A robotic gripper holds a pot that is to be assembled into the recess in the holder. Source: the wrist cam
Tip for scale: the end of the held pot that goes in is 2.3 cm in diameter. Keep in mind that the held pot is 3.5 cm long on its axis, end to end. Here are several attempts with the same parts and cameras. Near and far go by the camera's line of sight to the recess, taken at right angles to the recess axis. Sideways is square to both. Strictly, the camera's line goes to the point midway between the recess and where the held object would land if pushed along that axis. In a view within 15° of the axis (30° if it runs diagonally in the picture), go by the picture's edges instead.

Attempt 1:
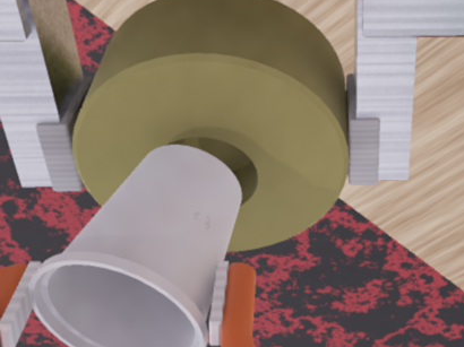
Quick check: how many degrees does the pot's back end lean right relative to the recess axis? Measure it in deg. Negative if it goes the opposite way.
-13.5
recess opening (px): [203, 177]
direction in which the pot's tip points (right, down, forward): [0.20, -0.58, 0.79]

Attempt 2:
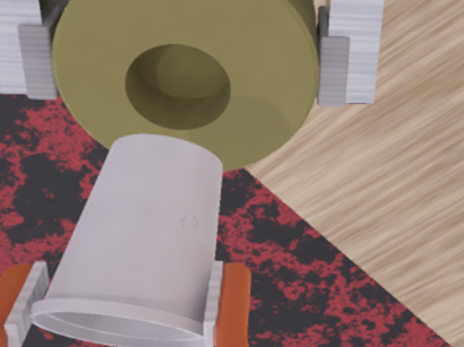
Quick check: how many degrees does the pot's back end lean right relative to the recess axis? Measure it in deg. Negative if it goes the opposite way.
-1.4
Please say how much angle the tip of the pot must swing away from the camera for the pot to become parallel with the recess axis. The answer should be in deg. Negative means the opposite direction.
27.5
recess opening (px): [178, 88]
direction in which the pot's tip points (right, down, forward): [0.09, -0.85, 0.51]

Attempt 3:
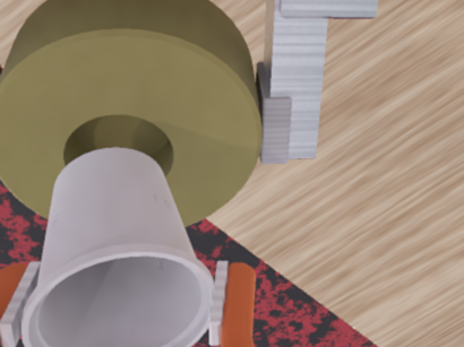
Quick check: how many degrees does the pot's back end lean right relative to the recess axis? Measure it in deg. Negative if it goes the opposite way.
8.3
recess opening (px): [119, 156]
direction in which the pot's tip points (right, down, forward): [-0.34, -0.54, 0.77]

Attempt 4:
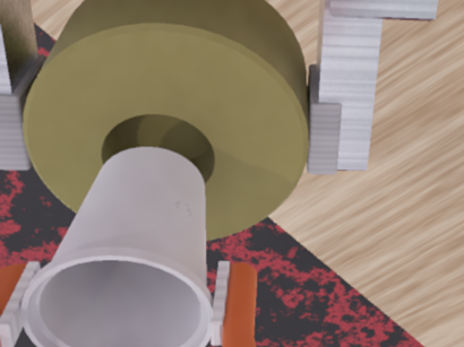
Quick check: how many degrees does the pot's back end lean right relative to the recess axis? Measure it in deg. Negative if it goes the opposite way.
0.0
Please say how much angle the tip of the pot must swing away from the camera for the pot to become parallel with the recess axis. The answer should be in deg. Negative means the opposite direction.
0.0
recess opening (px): [158, 158]
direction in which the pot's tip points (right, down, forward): [-0.08, -0.55, 0.83]

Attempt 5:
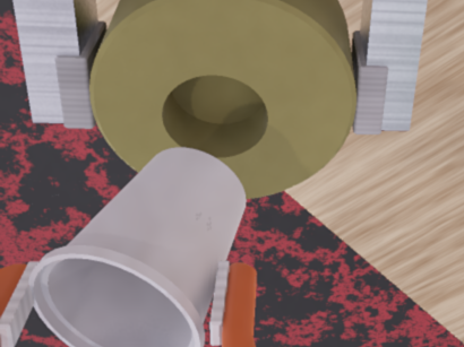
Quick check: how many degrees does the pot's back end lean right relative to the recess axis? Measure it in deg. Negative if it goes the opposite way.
-17.9
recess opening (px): [215, 118]
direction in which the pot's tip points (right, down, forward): [0.24, -0.54, 0.81]

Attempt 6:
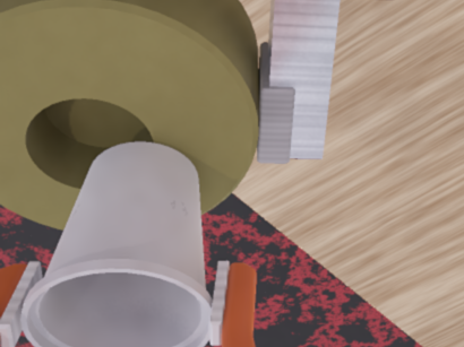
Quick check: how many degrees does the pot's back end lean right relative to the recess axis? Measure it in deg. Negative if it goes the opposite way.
0.8
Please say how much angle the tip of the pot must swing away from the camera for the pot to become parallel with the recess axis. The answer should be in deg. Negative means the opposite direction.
2.8
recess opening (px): [91, 146]
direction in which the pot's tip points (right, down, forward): [-0.11, -0.63, 0.77]

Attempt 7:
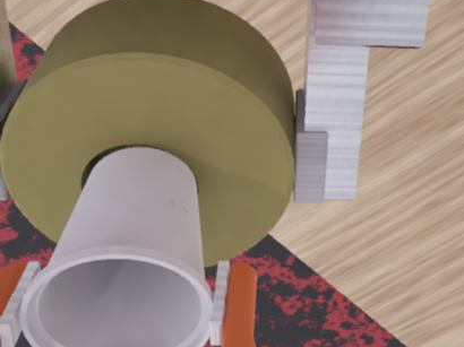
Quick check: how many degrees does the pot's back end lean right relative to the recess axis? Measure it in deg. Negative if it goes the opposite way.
3.0
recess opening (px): [140, 188]
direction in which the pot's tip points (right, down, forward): [-0.14, -0.54, 0.83]

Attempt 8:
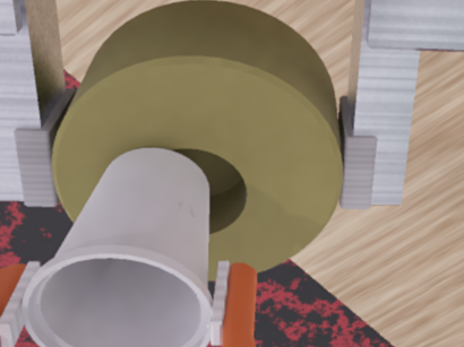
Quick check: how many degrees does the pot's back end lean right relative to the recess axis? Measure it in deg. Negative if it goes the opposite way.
-1.3
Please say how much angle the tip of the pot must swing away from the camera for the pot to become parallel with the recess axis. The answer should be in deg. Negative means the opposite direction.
1.7
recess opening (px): [189, 194]
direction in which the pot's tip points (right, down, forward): [-0.05, -0.53, 0.84]
